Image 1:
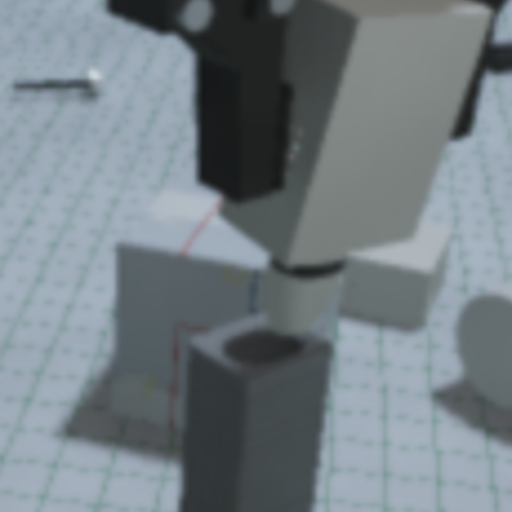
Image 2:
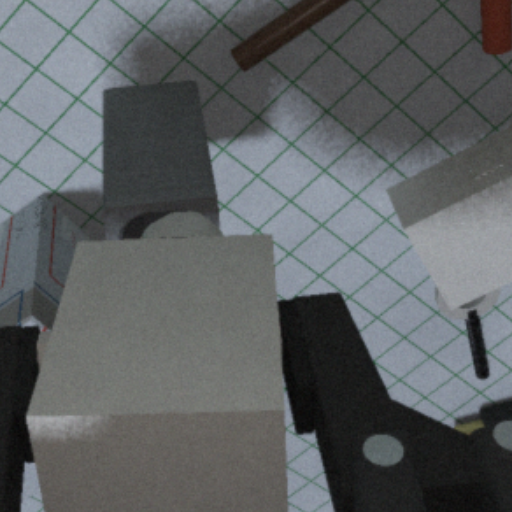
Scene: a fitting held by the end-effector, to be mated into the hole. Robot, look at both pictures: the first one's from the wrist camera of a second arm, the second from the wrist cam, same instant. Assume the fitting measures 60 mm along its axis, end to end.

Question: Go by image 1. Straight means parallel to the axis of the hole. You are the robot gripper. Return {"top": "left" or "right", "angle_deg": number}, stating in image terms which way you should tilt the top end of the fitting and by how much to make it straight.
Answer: {"top": "left", "angle_deg": 10}
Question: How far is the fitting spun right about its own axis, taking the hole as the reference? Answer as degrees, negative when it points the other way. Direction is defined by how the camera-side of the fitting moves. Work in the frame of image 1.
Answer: 0
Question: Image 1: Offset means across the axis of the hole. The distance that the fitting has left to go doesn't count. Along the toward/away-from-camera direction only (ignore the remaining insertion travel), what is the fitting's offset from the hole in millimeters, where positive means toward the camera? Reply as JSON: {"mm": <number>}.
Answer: {"mm": 10}
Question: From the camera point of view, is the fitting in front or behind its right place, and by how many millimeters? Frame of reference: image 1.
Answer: In front, 10 mm
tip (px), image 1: (287, 324)
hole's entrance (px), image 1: (262, 343)
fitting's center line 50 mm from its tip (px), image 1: (370, 53)
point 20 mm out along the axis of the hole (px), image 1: (271, 244)
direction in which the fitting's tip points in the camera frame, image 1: [-0.20, 0.87, 0.45]
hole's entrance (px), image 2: (163, 238)
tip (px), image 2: (184, 225)
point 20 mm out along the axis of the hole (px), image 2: (170, 307)
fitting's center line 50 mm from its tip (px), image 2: (165, 415)
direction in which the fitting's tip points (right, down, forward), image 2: [0.05, -0.46, 0.89]
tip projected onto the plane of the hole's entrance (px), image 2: (180, 194)
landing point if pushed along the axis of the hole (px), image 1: (282, 373)
